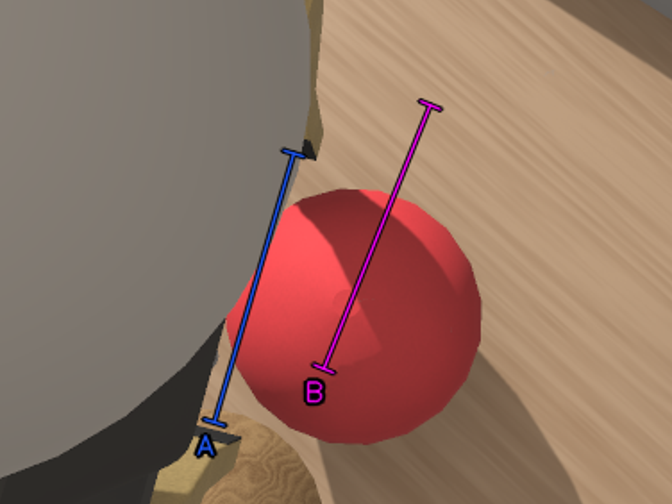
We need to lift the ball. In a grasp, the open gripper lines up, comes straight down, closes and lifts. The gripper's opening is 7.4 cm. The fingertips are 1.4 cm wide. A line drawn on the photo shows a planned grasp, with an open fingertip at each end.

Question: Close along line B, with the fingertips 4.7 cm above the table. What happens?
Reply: A finger hits the ball on the way in.
